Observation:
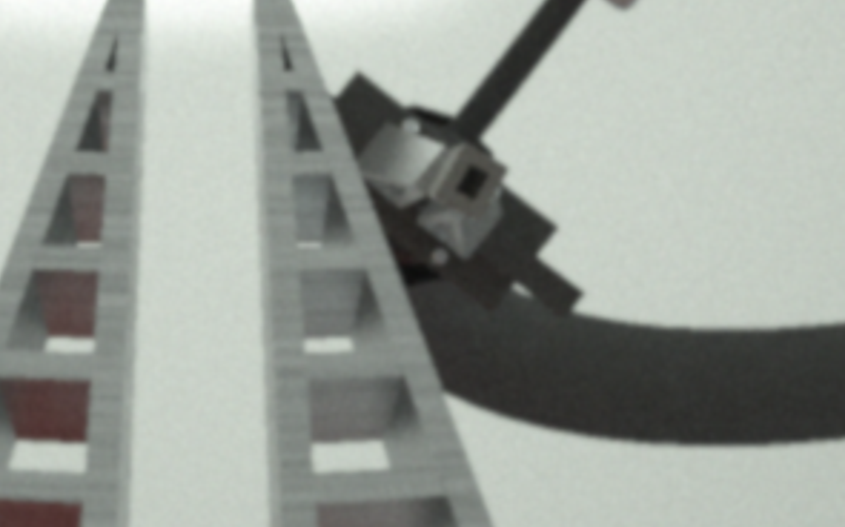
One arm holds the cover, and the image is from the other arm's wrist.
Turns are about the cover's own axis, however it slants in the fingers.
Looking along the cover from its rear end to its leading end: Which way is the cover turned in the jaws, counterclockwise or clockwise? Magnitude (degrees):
clockwise, 9°
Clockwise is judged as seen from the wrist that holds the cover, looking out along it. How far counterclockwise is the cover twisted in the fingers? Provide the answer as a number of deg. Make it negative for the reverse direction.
-9
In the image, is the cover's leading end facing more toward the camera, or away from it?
toward
